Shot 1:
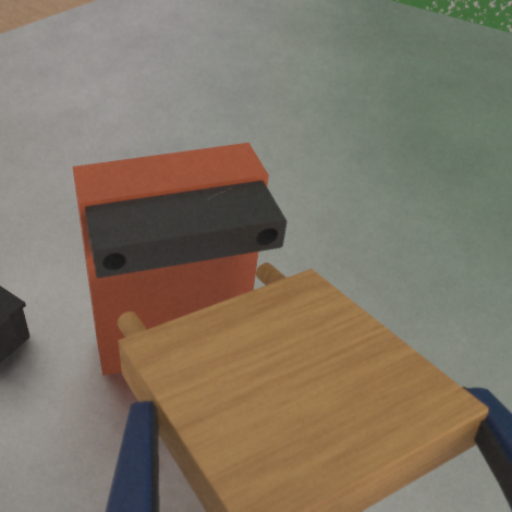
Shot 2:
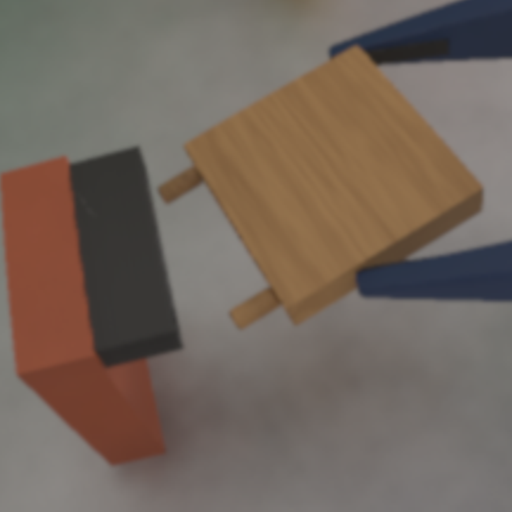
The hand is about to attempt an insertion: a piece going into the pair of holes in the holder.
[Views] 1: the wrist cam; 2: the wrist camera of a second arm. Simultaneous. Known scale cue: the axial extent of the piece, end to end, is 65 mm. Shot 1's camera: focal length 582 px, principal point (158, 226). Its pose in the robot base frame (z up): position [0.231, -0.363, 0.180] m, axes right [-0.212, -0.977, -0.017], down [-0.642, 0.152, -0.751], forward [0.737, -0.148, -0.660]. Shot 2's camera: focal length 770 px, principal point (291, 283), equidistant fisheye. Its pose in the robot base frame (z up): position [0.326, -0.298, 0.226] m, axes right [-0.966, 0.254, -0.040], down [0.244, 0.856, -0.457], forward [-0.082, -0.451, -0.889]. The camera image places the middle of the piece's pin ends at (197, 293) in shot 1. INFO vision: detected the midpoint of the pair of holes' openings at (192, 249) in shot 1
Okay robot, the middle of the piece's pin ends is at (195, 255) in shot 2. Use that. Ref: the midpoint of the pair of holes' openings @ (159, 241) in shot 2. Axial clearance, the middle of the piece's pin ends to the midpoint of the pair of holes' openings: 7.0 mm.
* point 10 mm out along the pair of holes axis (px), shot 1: (202, 275)
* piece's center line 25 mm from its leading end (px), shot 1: (251, 351)
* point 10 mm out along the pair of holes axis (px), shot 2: (201, 231)
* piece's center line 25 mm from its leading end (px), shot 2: (282, 202)
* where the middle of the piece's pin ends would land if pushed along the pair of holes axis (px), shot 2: (167, 262)
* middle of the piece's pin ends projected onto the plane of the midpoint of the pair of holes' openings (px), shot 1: (191, 274)
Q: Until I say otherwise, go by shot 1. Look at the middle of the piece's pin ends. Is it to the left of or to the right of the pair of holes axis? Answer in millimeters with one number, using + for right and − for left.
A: -2.7
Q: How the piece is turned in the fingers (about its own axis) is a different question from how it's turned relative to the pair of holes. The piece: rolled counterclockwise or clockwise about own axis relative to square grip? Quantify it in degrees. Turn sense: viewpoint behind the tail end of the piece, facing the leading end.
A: 0°
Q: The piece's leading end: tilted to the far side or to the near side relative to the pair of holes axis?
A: far side
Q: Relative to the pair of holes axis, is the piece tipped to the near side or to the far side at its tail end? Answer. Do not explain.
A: near side
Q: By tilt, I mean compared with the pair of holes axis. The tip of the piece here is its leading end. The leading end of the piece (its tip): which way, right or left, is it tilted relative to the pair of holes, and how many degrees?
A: Left, 17°
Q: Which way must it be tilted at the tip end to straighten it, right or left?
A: right
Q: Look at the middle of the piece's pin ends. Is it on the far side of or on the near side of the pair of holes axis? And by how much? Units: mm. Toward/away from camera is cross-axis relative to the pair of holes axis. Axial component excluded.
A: 9.4 mm to the far side
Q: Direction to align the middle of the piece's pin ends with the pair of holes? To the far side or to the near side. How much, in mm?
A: 9.4 mm to the near side
